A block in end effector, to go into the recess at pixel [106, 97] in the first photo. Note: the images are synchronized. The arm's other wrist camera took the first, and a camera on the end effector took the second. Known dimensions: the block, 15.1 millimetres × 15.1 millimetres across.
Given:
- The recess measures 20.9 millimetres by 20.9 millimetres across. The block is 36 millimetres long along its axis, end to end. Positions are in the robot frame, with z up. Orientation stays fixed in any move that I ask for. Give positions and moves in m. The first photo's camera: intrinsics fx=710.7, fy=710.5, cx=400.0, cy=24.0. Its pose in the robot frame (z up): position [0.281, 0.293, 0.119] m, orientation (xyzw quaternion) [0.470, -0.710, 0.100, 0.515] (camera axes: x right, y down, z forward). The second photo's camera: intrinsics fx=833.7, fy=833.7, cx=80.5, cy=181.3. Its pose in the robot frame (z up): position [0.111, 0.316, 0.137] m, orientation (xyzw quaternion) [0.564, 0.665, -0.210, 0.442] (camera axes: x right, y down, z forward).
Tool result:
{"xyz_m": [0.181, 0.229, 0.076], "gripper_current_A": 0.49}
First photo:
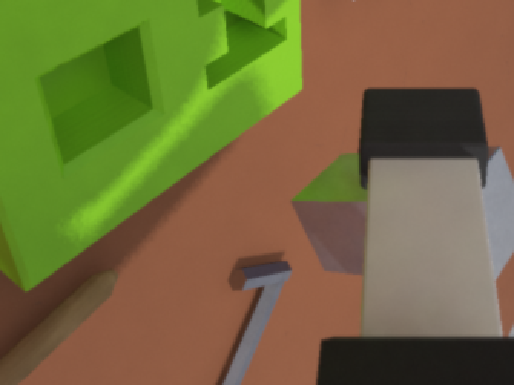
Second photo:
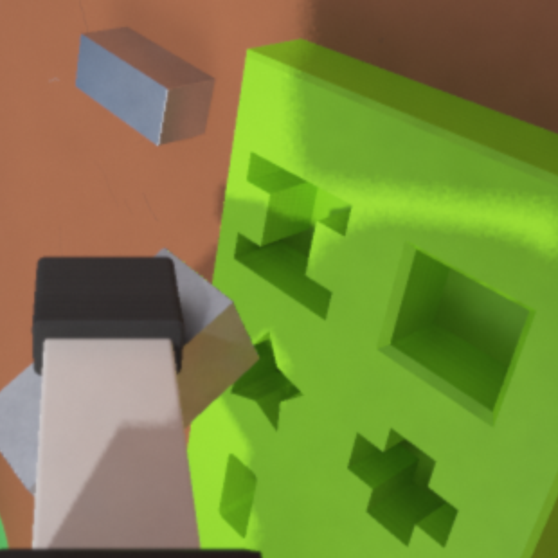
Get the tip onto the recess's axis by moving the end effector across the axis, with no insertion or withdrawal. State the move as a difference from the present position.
[0.015, 0.011, 0.000]
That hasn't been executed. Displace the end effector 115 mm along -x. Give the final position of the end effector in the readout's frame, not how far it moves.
[0.066, 0.229, 0.076]
